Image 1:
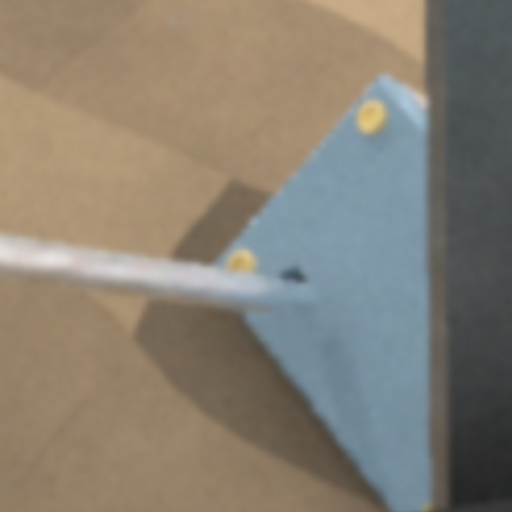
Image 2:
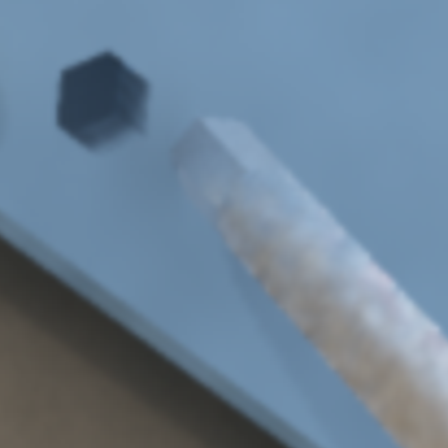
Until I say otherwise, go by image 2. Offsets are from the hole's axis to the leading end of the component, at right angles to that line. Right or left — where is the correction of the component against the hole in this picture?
Left
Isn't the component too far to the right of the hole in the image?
Yes
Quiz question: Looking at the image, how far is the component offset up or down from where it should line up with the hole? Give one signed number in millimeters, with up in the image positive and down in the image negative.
-3 mm
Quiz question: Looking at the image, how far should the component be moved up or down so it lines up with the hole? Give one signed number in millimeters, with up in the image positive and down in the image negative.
+3 mm
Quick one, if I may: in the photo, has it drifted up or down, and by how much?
Down, 3 mm
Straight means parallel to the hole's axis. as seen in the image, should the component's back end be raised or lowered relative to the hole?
it should be raised.
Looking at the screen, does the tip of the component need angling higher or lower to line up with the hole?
Lower
